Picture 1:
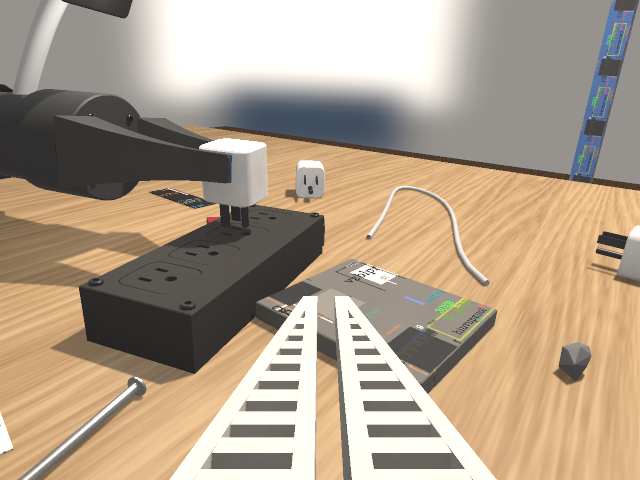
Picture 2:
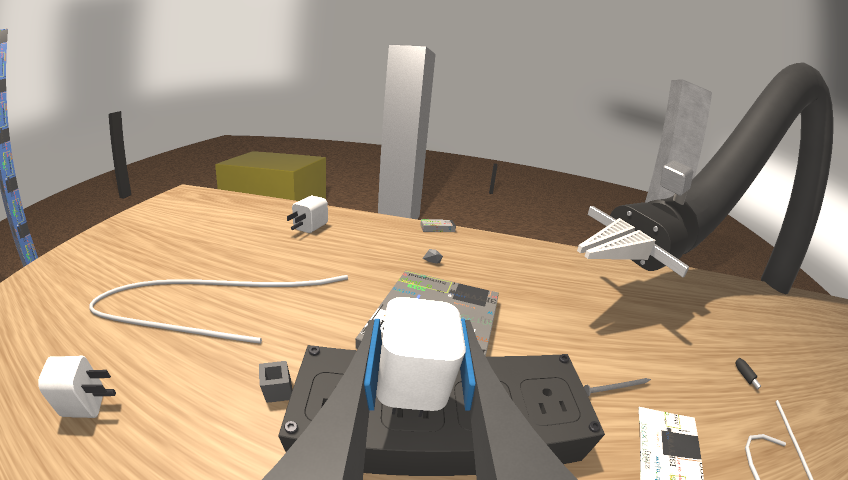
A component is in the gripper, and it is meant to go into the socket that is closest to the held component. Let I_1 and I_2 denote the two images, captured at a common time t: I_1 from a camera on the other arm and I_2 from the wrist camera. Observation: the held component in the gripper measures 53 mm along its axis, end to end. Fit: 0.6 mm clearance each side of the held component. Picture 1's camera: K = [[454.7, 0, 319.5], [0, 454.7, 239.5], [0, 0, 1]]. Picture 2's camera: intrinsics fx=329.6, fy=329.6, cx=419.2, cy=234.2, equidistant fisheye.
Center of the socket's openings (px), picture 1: (238, 232)
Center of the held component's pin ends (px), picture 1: (237, 224)
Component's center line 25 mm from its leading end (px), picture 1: (235, 188)
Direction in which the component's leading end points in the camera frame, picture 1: [-0.02, 0.91, 0.41]
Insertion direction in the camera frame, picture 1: [-0.04, 0.94, 0.35]
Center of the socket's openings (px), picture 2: (412, 403)
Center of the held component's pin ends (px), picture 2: (407, 402)
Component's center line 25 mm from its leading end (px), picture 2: (414, 371)
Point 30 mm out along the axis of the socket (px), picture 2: (418, 365)
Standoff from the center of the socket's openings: 3.9 mm
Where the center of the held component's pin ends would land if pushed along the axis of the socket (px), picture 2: (406, 407)
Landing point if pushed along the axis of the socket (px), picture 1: (237, 230)

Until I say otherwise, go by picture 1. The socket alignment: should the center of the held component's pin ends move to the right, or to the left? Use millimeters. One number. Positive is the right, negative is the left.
0.3

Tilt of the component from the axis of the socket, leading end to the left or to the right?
Right

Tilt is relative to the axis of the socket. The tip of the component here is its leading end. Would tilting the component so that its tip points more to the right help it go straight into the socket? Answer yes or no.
no

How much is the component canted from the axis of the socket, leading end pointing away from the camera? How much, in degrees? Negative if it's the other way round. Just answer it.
3

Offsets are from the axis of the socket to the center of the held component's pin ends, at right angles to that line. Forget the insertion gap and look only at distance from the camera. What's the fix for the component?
Move it toward the camera.

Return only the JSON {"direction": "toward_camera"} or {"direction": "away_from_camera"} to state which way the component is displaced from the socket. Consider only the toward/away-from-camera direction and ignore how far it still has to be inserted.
{"direction": "away_from_camera"}
